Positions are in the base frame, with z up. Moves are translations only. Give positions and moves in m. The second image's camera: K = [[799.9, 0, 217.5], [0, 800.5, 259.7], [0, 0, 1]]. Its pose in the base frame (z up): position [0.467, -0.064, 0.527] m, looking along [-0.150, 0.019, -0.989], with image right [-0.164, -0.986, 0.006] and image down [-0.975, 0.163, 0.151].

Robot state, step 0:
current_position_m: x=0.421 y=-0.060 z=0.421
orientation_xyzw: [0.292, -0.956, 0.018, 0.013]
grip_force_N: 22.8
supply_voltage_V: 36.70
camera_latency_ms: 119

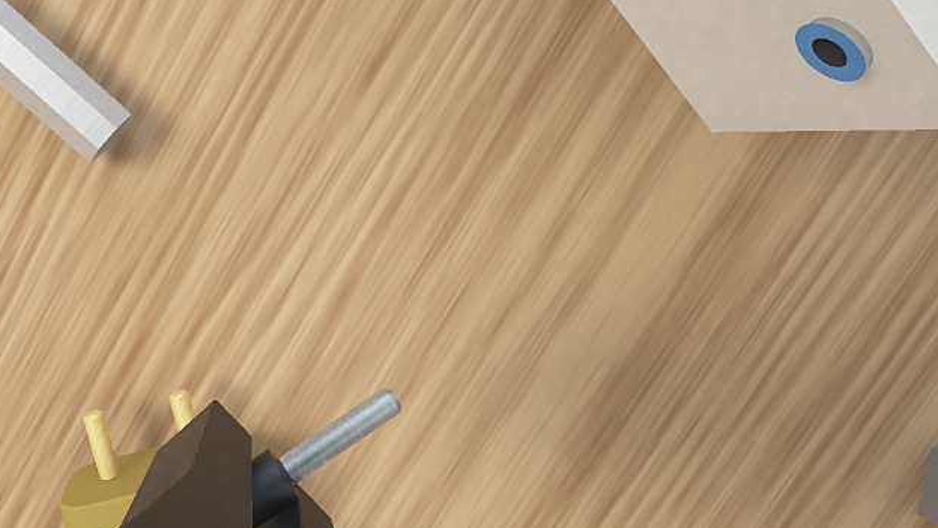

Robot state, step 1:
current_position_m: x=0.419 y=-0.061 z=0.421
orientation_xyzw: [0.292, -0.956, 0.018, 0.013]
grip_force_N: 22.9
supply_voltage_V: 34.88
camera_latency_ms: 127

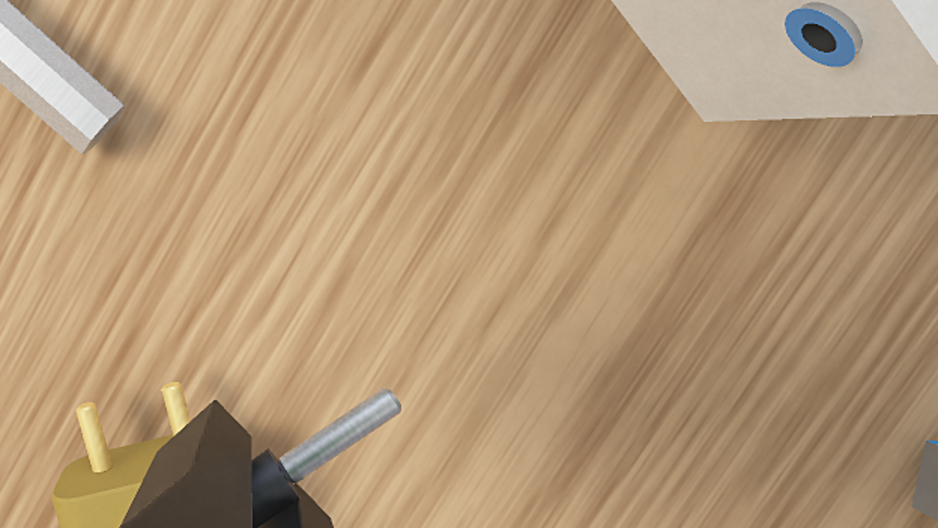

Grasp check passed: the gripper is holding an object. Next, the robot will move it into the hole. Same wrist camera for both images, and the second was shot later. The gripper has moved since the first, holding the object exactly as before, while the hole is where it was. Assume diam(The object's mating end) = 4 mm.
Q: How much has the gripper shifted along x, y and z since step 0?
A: x=-0.002 y=-0.001 z=0.000
